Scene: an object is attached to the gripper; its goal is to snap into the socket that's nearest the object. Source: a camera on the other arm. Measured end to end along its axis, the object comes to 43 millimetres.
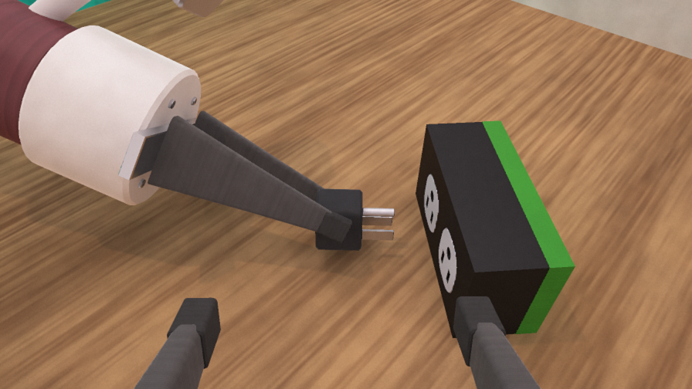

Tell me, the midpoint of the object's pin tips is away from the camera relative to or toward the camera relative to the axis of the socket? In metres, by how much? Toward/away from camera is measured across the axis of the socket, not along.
Unclear from this view: somewhere between 0.007 m toward and 0.004 m away. I'd look again from closer, or from another side.
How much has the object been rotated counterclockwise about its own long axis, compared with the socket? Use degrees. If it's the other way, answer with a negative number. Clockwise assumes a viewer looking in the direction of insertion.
9
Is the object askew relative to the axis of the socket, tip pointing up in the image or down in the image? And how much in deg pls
4° down
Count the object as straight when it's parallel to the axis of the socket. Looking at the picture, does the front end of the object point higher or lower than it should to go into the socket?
lower
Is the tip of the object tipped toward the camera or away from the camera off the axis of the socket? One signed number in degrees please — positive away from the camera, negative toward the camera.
-4
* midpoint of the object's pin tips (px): [393, 220]
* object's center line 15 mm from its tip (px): [366, 220]
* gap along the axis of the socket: 0.023 m
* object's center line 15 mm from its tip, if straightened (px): [367, 222]
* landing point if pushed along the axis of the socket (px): [433, 218]
